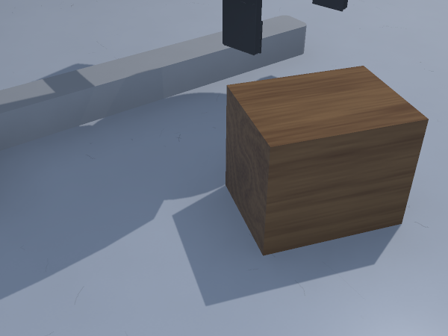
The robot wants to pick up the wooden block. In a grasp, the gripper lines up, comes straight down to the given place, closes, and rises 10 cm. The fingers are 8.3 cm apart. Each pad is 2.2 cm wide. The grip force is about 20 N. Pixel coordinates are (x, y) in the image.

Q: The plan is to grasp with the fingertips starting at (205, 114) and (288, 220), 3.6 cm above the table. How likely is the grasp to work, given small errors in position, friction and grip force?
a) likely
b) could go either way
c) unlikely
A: a
